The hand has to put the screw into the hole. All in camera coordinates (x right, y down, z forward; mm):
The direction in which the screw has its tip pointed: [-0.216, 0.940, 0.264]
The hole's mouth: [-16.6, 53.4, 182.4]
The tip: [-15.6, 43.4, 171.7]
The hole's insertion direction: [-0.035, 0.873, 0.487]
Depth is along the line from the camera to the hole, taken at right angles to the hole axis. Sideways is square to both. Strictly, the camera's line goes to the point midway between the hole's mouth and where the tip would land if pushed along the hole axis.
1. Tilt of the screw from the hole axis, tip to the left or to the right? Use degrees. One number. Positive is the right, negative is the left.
-11.7
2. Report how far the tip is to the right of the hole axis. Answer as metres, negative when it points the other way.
0.000
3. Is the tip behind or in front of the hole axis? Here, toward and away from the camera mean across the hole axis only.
In front
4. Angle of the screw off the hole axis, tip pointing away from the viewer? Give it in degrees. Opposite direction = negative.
-12.5
